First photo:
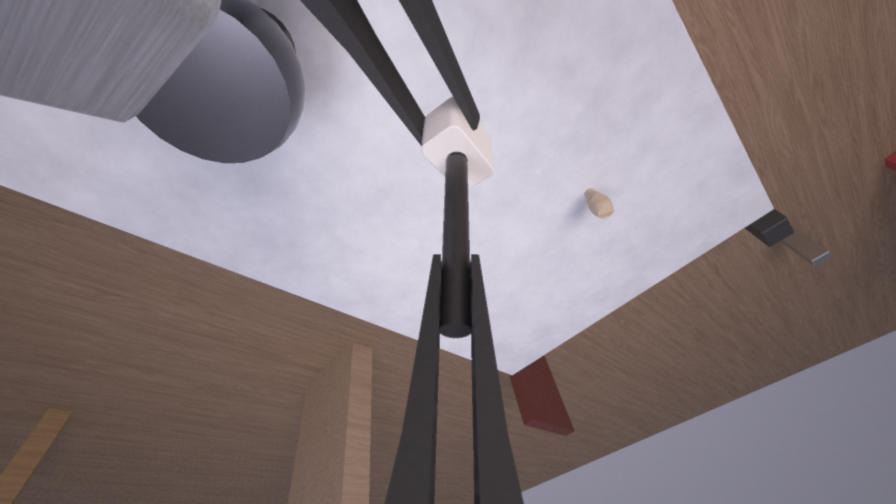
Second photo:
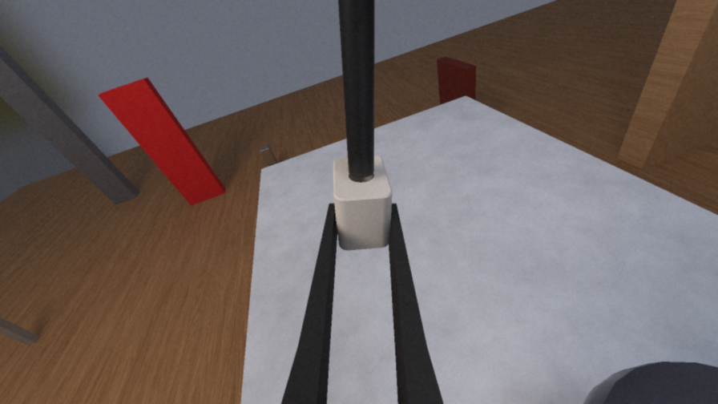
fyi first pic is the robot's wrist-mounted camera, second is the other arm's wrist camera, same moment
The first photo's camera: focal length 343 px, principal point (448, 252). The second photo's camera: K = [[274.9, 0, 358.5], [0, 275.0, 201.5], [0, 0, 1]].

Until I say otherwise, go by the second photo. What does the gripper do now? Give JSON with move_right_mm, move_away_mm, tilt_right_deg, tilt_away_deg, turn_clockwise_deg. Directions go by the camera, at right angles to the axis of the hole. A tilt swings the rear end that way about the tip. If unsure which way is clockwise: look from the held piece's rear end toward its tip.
{"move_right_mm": 0.0, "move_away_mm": 0.0, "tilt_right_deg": 0, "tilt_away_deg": 0, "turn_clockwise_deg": 0}
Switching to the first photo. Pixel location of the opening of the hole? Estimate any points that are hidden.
(456, 160)
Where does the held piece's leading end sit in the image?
(456, 163)
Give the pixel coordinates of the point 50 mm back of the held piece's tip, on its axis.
(456, 255)
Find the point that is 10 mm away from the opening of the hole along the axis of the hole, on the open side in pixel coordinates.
(456, 175)
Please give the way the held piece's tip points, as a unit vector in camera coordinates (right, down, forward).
[0.02, -0.77, 0.63]
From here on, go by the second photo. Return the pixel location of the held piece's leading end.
(361, 171)
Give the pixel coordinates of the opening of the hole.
(361, 175)
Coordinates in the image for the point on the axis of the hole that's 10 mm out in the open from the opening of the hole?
(360, 151)
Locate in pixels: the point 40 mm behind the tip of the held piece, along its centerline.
(357, 47)
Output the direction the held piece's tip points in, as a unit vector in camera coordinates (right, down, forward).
[0.03, 0.80, 0.60]
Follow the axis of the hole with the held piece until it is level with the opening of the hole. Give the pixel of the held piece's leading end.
(361, 175)
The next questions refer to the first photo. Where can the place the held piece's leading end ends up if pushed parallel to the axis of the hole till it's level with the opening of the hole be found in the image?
(456, 160)
